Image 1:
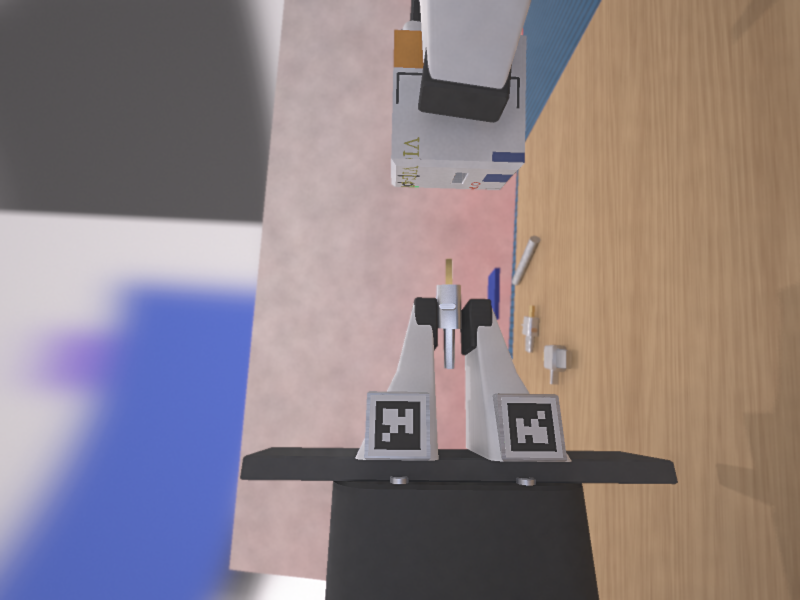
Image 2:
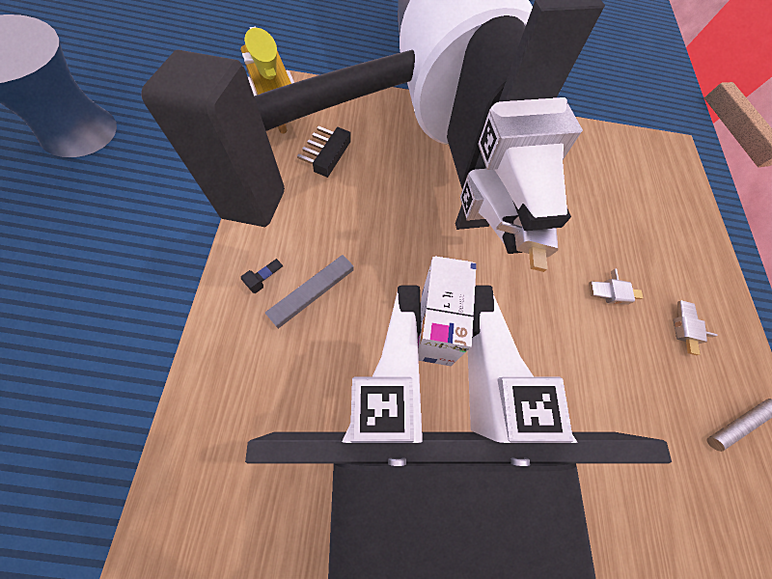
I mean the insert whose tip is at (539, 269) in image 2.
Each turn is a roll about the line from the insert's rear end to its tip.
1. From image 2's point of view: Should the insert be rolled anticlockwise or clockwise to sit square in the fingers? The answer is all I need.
Anticlockwise
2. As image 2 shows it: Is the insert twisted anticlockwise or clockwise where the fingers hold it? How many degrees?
12° clockwise
